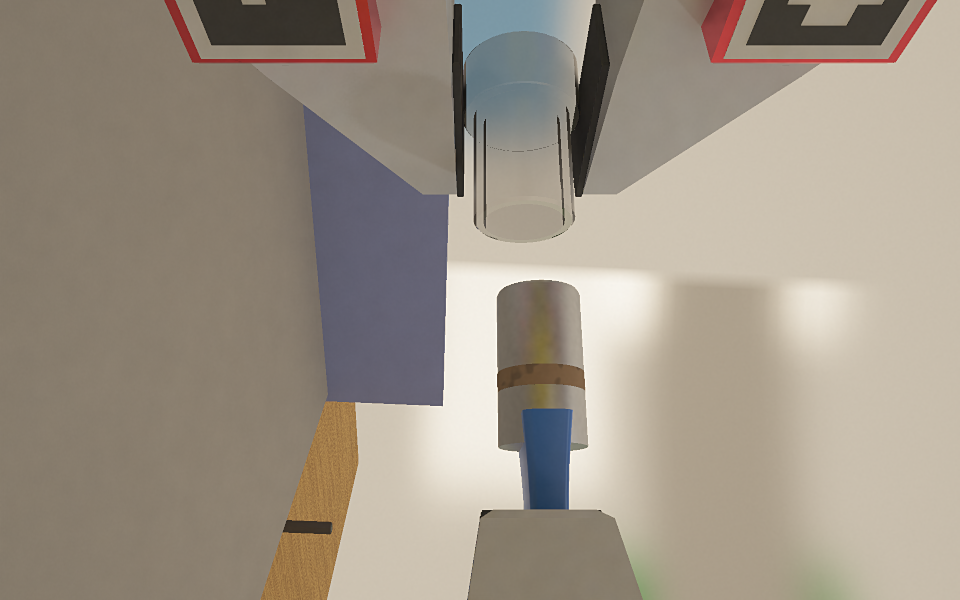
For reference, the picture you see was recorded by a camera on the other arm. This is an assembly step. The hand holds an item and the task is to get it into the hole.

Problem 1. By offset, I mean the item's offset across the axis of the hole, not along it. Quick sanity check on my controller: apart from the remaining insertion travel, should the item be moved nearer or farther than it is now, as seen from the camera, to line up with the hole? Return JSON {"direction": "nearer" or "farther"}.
{"direction": "farther"}
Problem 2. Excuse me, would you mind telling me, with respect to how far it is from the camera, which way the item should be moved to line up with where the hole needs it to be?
Farther from the camera
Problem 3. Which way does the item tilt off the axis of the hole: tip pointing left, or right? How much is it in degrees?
0 degrees
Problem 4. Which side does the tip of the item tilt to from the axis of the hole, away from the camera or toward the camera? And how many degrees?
0 degrees
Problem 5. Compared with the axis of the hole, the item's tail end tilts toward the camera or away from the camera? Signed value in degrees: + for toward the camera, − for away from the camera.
0
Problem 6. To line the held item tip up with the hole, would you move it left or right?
Left
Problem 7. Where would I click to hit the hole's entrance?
(524, 223)
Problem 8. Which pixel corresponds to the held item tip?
(537, 293)
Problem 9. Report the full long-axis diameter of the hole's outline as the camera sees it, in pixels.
81 px
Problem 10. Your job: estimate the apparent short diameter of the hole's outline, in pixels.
36 px
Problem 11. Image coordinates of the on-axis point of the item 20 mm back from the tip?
(543, 468)
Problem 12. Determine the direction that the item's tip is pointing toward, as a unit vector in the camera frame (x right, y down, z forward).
[0.00, -0.94, 0.34]
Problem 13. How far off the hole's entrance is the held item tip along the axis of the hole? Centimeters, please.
1.14 cm
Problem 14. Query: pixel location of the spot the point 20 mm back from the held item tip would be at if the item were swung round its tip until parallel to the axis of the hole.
(543, 468)
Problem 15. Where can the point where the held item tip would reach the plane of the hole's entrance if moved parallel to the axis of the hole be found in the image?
(534, 207)
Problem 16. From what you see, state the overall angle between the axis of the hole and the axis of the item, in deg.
0 degrees
